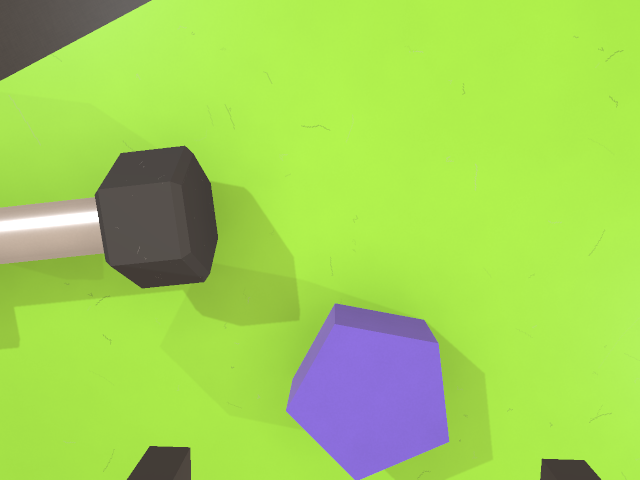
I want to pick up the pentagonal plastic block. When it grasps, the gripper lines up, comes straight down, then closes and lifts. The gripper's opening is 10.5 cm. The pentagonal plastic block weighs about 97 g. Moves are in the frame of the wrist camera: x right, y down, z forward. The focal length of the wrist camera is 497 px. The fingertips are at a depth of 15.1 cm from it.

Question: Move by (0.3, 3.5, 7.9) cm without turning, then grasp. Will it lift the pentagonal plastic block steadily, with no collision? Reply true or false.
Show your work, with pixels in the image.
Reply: Open fingertips: (242, 469) and (470, 477)
Their height above the table: 1.7 cm
Way in: clear.
The fingers overlap it by 1.6 cm from their tips.
They meet a corner or a slope.
That's too steep for friction to hold.
Answer: false
